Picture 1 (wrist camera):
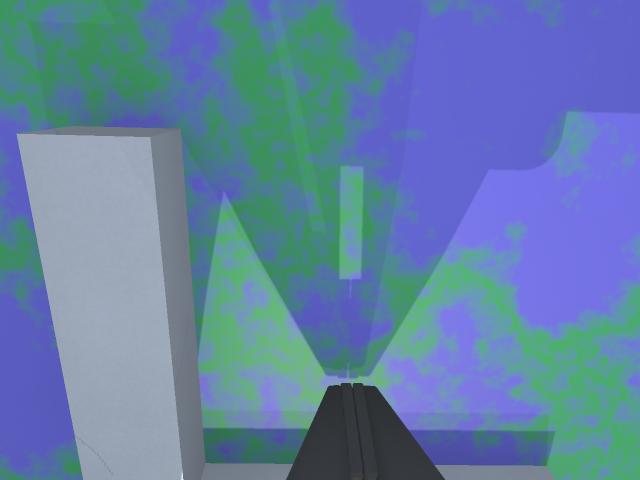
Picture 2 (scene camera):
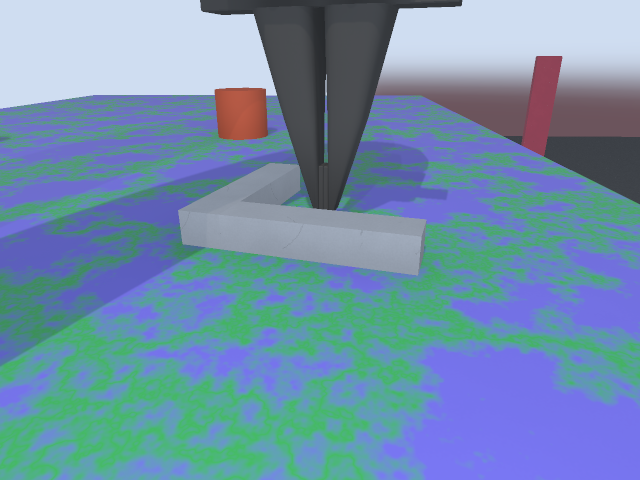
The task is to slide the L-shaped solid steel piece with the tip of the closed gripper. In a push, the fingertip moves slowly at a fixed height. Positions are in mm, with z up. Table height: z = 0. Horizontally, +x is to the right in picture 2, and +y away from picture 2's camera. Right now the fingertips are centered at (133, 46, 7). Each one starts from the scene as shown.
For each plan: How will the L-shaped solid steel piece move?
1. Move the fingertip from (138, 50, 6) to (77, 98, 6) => It slides, and turns counterclockwise by about 25° (seen from above).
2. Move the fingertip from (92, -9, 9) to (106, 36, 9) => It slides along with almost no turn.
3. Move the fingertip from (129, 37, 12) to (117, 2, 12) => It slides, and turns clockwise by about 10° (seen from above).
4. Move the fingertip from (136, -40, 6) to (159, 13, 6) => It slides, and turns counterclockwise by about 20° (seen from above).
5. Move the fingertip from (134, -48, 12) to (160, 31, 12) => It slides, and turns counterclockwise by about 30° (seen from above).
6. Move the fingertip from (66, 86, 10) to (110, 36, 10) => It slides along with almost no turn.
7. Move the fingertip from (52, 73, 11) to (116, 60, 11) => It slides, and turns clockwise by about 20° (seen from above).
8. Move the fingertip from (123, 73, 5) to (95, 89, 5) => It slides, and turns counterclockwise by about 15° (seen from above).
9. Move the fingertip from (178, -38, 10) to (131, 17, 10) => It slides, and turns counterclockwise by about 15° (seen from above).
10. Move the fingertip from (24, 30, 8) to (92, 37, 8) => It slides along with almost no turn.
